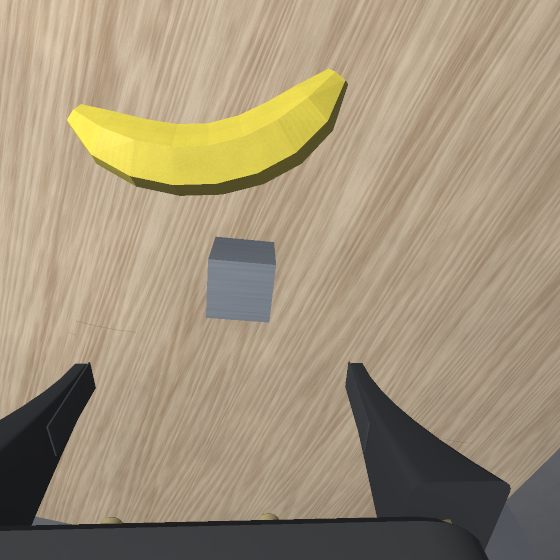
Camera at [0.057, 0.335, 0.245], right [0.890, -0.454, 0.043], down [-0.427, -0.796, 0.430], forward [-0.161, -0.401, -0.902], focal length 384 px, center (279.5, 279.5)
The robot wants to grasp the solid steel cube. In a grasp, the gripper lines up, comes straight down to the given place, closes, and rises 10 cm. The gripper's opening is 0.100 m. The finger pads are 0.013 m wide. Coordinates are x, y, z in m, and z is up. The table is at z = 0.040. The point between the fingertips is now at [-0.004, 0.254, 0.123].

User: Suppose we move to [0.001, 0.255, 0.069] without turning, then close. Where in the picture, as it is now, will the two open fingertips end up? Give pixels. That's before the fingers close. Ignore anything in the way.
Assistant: [141, 302] and [333, 303]

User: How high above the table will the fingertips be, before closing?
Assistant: 0.029 m

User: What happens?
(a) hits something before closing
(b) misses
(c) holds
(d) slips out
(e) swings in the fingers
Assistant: c
